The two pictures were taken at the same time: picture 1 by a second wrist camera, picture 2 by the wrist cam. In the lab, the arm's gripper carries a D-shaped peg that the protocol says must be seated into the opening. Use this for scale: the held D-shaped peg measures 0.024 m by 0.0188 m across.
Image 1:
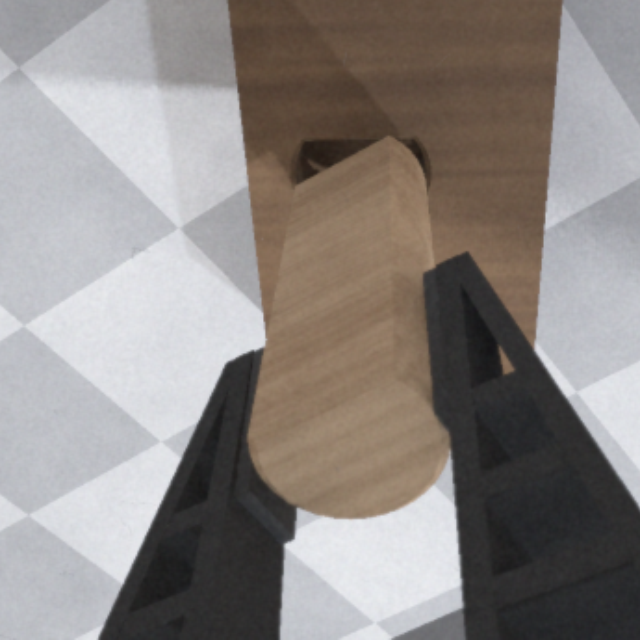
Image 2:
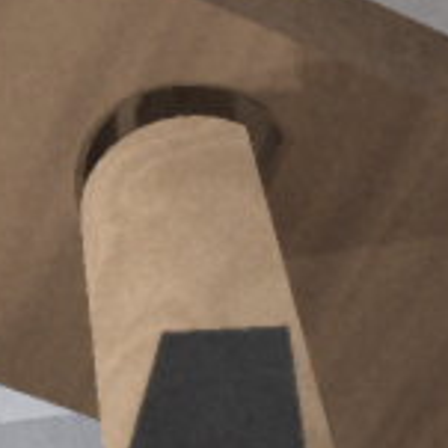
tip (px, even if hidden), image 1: [360, 188]
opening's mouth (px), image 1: [360, 175]
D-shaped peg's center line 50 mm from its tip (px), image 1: [354, 337]
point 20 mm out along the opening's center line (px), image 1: [360, 237]
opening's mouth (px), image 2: [191, 187]
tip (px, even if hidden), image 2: [188, 205]
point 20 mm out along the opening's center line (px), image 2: [185, 281]
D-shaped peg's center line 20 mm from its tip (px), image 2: [209, 311]
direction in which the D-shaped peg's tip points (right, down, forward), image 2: [-0.16, -0.58, 0.80]
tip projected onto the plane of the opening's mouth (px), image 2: [189, 186]
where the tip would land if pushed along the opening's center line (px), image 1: [360, 176]
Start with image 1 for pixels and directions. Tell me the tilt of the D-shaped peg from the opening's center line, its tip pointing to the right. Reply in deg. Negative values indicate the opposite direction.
+1
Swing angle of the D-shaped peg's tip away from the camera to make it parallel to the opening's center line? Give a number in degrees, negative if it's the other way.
-8
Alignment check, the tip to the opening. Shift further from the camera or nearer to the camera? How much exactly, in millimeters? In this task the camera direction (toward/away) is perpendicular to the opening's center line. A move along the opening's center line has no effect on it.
nearer, 0.2 mm
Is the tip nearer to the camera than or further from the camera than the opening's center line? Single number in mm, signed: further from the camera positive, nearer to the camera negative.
+0.2
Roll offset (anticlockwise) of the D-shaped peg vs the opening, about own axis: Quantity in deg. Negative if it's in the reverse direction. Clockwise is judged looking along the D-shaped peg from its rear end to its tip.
+28
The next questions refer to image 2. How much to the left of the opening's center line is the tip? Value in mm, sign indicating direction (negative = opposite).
+0.2
